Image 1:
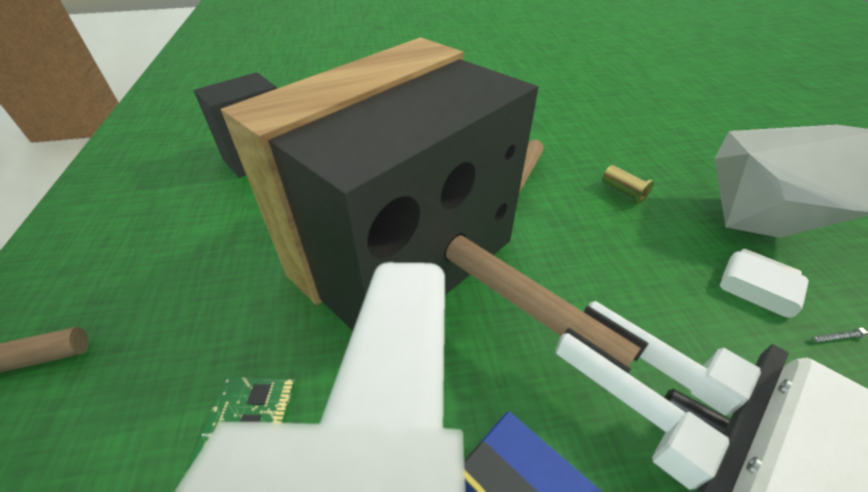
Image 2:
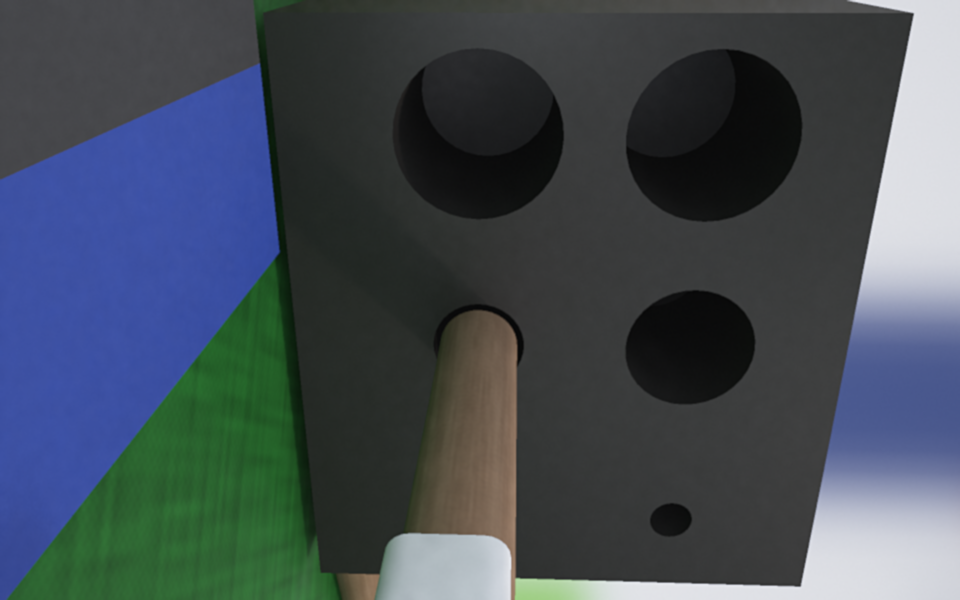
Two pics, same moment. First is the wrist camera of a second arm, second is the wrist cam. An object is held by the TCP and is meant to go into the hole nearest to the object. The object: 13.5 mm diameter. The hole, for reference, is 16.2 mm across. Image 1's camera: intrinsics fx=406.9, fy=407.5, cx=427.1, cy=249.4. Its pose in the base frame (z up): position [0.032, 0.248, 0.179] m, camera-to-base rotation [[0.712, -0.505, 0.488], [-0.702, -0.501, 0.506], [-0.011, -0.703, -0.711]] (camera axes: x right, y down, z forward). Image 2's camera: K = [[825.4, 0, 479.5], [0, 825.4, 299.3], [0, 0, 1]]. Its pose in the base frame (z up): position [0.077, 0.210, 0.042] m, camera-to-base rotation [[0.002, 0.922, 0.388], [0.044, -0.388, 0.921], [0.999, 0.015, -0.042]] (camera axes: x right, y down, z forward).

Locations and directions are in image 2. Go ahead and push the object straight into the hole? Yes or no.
Yes. It's lined up and straight, so push it straight in.
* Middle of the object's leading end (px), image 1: [455, 247]
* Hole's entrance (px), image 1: [455, 247]
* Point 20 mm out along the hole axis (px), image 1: [486, 268]
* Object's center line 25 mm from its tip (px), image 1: [495, 273]
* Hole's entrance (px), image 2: [478, 345]
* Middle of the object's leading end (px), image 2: [478, 345]
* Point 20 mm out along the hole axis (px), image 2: [472, 403]
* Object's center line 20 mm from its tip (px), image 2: [472, 403]
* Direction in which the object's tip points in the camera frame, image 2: [0.04, -0.40, 0.91]
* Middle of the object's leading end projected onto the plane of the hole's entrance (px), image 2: [478, 344]
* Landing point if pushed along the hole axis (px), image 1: [455, 247]
